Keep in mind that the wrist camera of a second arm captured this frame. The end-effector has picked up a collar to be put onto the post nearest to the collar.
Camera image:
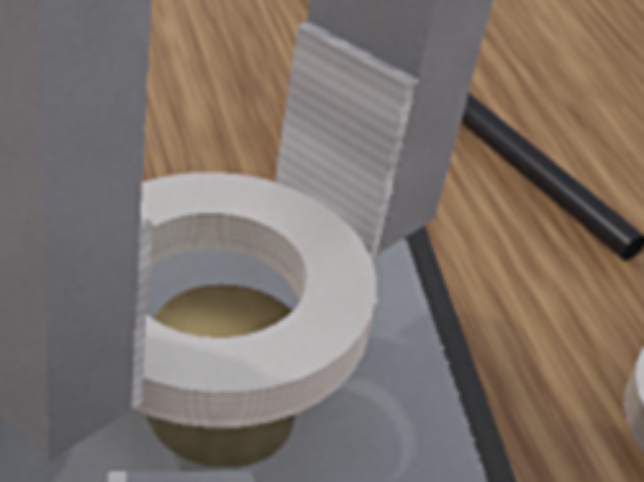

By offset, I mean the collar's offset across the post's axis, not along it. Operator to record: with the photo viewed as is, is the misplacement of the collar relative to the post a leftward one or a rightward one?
Leftward
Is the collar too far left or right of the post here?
left
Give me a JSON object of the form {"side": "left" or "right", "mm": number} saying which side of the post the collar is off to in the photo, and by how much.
{"side": "left", "mm": 3}
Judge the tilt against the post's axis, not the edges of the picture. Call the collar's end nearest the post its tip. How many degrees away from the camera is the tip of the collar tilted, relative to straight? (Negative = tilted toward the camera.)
2°
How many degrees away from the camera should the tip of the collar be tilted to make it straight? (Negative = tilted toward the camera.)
-2°
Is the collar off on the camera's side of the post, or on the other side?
the other side
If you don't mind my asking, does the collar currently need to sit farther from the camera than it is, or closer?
closer
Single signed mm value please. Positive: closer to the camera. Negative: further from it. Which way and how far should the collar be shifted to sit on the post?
2
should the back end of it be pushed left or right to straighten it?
right
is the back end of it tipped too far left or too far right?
left
